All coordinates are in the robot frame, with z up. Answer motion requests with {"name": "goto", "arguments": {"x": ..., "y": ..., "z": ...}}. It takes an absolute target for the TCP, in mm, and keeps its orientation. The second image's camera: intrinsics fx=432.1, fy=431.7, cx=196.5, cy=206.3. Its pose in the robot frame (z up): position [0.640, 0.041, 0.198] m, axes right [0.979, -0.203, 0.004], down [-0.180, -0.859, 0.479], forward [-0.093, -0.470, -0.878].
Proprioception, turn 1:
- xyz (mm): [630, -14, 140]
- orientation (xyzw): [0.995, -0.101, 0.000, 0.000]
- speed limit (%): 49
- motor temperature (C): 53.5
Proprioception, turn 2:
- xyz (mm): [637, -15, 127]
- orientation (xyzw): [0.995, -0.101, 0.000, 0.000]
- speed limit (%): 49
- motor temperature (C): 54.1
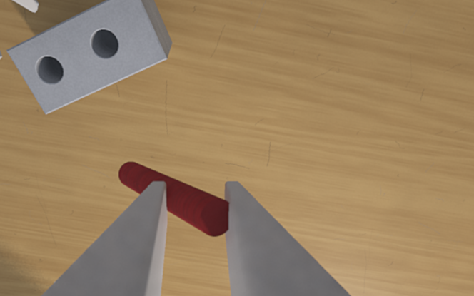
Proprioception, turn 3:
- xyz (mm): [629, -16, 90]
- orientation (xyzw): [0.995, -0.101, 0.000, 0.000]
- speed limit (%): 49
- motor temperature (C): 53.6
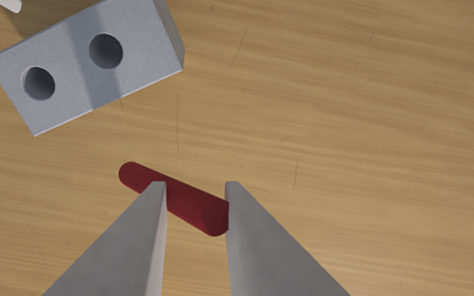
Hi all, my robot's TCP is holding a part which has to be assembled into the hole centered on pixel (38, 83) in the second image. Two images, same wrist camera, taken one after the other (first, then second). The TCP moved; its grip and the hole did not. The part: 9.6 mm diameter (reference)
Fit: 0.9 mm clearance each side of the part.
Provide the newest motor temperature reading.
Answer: 53.6 C
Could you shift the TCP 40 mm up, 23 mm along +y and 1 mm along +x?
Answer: {"name": "goto", "arguments": {"x": 630, "y": 7, "z": 130}}
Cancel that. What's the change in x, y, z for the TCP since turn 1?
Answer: [-1, -2, -50]
